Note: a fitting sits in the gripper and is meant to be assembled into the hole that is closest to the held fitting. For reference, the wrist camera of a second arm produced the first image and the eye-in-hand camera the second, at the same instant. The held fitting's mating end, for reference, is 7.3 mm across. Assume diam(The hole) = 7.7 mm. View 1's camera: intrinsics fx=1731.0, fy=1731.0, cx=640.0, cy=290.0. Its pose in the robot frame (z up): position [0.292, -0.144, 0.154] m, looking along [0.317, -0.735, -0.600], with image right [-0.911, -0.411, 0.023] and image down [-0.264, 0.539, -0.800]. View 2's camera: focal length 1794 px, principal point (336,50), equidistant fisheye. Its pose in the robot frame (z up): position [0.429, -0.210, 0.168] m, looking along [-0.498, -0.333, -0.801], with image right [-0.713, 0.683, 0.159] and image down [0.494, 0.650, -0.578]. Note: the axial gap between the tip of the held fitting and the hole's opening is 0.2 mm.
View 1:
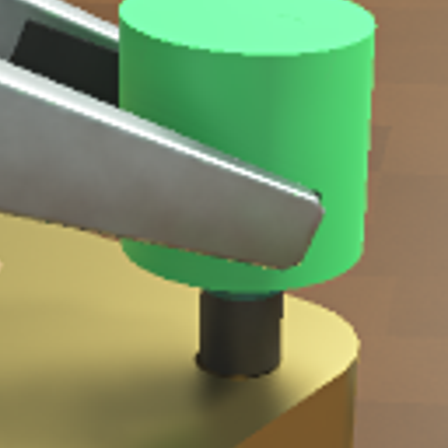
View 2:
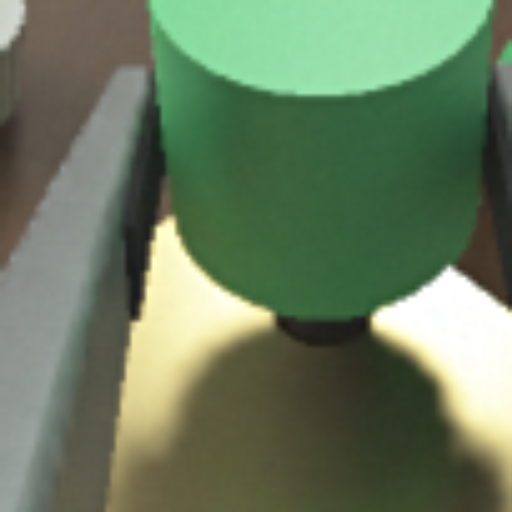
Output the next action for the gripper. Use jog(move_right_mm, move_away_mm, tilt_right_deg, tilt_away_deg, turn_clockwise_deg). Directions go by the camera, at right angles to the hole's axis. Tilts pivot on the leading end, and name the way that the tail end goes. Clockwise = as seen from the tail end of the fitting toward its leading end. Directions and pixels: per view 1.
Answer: jog(-0.2, 0.1, 0, 0, 0)
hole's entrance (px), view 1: (238,359)
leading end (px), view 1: (240,358)
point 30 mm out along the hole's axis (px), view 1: (246,42)
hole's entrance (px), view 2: (324,304)
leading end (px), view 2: (325,301)
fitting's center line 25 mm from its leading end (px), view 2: (322,56)
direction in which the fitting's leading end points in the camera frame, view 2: [0.00, 0.71, 0.70]
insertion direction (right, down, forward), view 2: [0.00, 0.71, 0.70]
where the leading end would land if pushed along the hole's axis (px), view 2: (325,302)
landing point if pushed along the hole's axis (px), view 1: (240,359)
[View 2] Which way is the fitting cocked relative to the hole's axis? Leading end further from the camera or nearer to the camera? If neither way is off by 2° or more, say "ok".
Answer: ok
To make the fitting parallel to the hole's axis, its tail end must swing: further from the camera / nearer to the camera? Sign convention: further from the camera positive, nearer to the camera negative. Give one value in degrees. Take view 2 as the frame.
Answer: 0
